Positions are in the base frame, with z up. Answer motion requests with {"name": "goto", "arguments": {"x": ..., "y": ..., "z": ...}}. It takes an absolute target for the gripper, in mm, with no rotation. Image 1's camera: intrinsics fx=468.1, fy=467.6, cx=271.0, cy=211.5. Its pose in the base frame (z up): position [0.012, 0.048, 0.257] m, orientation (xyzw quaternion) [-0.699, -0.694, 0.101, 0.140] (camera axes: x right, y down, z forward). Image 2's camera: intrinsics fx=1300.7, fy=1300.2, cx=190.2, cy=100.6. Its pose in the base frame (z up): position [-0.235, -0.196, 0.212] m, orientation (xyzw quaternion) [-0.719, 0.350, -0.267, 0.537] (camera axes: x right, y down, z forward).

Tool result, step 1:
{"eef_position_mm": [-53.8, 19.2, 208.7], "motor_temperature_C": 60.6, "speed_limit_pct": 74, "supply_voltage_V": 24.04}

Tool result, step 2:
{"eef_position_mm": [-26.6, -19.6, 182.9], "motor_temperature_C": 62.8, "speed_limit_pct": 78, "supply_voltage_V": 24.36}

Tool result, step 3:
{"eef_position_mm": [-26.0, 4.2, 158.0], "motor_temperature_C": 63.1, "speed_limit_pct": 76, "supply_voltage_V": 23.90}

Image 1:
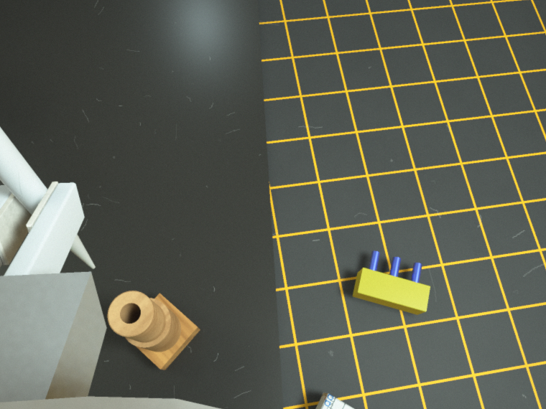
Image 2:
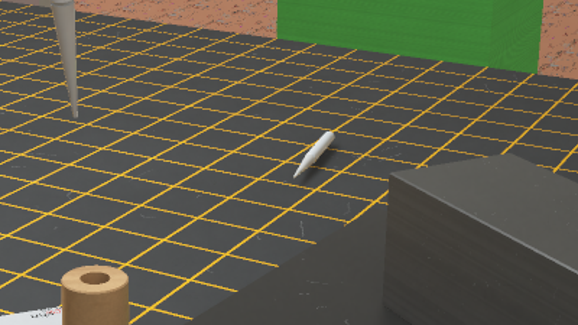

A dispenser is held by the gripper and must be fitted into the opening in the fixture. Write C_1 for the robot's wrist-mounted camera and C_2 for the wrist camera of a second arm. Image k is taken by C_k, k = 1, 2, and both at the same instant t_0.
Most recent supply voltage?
23.90 V
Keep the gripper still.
{"name": "goto", "arguments": {"x": -26.0, "y": 4.2, "z": 158.0}}
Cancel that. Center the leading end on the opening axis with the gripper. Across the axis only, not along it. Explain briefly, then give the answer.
Now at [-26.0, 4.2, 158.0]
Move by [7.3, 1.1, 0.0]
x: -26.0 + 7.3 = -18.7
y: 4.2 + 1.1 = 5.3
z: 158.0 + 0.0 = 158.0
=> {"name": "goto", "arguments": {"x": -18.7, "y": 5.3, "z": 158.0}}
